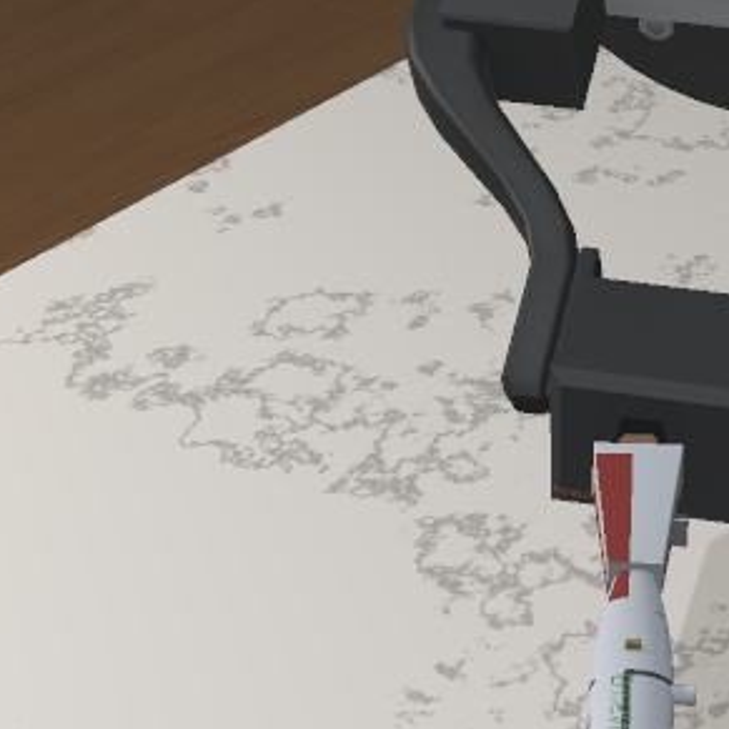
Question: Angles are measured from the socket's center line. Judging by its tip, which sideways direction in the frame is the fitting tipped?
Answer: Left
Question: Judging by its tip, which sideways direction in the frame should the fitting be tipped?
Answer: Right
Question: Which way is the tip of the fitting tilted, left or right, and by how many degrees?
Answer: Left, 9.9 degrees
